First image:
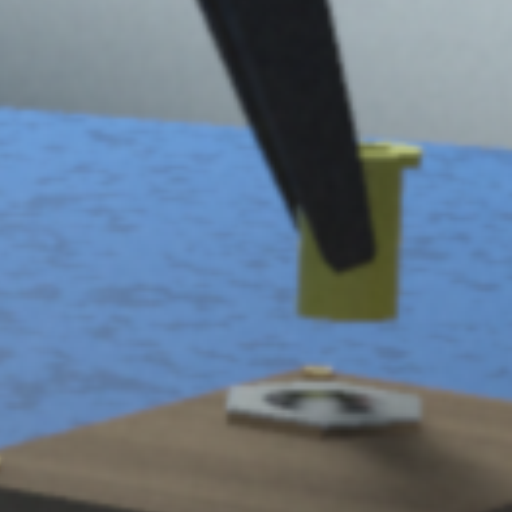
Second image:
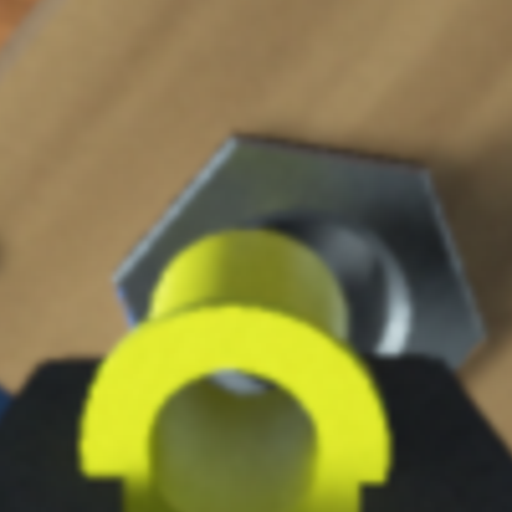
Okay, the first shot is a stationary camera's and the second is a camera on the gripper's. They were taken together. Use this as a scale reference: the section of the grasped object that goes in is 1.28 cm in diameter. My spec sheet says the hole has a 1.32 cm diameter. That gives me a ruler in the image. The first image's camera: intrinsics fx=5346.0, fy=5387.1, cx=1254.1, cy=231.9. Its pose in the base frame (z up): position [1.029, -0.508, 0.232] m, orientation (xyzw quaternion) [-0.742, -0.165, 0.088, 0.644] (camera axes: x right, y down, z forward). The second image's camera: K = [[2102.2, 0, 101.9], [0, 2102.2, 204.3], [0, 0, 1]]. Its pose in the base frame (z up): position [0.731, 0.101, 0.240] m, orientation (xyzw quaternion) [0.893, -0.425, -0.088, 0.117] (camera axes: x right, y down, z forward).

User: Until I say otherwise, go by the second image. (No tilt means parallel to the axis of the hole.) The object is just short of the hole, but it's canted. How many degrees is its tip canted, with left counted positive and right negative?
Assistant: -3°

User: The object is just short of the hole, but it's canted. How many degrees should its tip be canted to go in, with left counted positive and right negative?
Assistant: +3°

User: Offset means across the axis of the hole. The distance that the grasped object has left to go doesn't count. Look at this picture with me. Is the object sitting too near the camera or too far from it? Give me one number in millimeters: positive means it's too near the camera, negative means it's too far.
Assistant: +3.1 mm

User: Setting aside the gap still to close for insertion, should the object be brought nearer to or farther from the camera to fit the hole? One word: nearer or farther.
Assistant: farther

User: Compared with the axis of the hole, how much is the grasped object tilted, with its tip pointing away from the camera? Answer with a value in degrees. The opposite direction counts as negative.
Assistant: 0

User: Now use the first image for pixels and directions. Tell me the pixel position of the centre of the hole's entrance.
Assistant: x=324, y=401

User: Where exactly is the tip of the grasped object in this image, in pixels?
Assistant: x=347, y=316

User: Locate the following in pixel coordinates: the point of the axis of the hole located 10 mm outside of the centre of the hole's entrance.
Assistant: x=328, y=322

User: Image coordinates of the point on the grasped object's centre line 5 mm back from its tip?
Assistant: x=348, y=276

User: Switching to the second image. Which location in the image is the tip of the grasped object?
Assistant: x=249, y=321

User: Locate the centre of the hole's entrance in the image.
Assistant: x=299, y=311

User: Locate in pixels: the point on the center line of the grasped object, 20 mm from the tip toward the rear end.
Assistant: x=234, y=443

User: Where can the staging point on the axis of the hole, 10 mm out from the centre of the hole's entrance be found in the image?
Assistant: x=304, y=361

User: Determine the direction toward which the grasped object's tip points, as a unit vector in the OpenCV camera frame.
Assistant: [0.11, -0.29, 0.95]

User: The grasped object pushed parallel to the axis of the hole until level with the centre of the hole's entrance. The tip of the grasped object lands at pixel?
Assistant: x=247, y=273

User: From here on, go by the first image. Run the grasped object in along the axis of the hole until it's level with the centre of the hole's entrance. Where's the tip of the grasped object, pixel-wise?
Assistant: x=342, y=395
